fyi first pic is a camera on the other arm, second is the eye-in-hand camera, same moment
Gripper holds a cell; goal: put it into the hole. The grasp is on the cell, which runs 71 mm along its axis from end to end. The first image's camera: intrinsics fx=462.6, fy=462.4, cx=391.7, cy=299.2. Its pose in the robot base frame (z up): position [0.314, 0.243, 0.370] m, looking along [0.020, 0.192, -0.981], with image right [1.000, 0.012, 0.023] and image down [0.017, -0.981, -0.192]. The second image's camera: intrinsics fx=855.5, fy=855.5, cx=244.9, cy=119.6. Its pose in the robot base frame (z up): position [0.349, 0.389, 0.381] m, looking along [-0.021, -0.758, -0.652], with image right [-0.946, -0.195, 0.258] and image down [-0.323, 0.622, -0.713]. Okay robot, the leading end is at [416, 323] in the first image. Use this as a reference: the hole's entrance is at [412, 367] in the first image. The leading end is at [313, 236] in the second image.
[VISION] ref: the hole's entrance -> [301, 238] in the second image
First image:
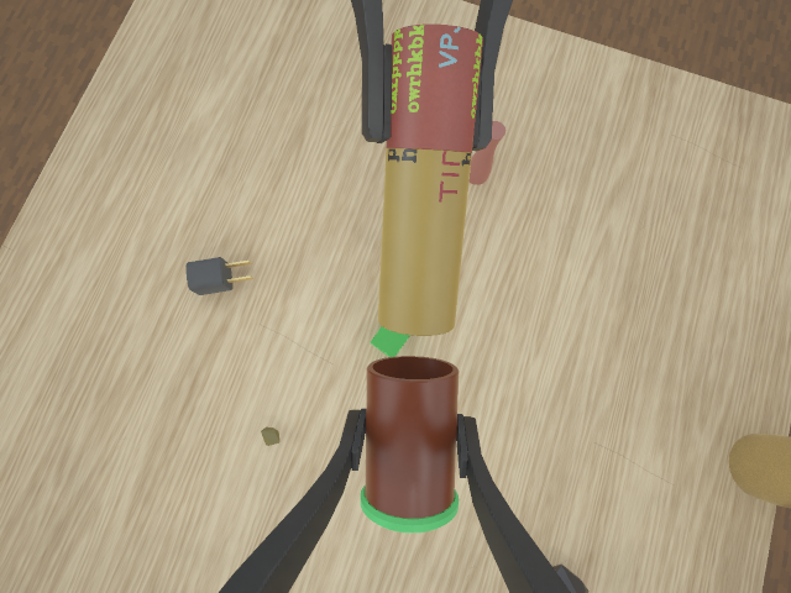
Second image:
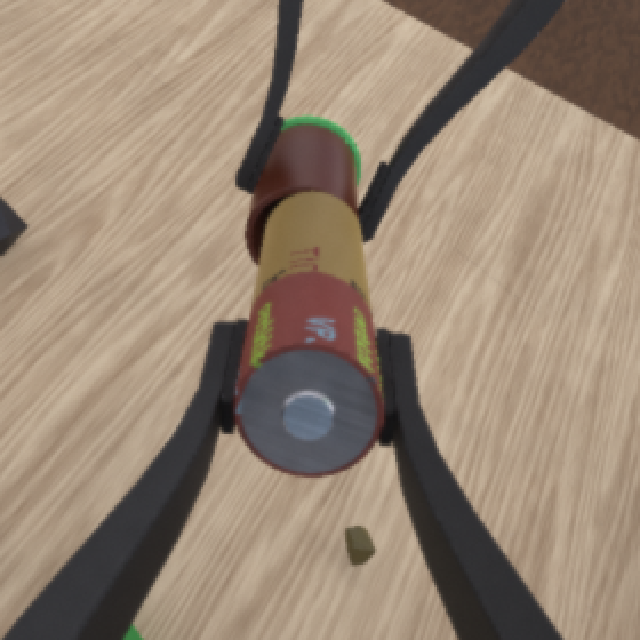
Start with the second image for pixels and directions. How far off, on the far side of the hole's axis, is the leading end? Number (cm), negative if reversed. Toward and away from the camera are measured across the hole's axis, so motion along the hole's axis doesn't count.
-0.90
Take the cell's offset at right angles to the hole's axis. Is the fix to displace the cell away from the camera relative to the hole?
Yes
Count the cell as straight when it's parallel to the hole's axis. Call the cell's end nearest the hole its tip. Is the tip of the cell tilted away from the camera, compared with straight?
Yes
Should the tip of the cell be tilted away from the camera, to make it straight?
No
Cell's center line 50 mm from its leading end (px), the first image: [430, 128]
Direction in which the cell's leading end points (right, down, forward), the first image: [-0.05, 0.96, 0.28]
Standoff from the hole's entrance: 1.51 cm
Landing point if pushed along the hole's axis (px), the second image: [314, 205]
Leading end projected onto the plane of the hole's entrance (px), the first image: [414, 376]
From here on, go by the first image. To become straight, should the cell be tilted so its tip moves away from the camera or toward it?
It should be tilted so its tip moves toward the camera.
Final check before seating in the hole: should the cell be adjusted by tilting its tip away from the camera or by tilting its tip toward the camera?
It should be adjusted by tilting its tip 8° toward the camera.
